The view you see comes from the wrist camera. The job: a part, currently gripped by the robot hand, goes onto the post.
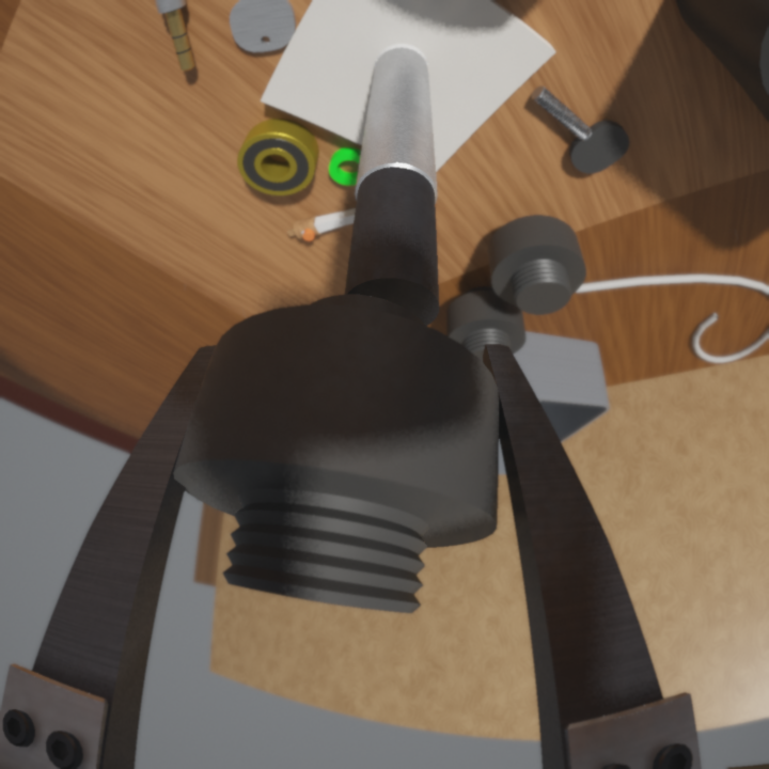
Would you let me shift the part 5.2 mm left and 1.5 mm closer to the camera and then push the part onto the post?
No. That move goes the wrong way. Swing the part's rear end 4 degrees right and 4 degrees farther from the camera, pivoting on its leading end. Move the part 5.2 mm right and 1.5 mm closer to the camera. Then guide it straight on.
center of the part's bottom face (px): [362, 339]
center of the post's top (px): [391, 308]
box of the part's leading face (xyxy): [294, 293, 432, 376]
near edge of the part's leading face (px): [363, 293]
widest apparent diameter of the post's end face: 96 px
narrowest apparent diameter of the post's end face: 56 px
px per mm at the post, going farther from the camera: 2.9
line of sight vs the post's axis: 54 degrees
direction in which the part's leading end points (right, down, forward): [0.11, -0.86, 0.50]
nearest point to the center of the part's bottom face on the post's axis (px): [389, 337]
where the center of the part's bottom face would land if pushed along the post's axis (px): [364, 311]
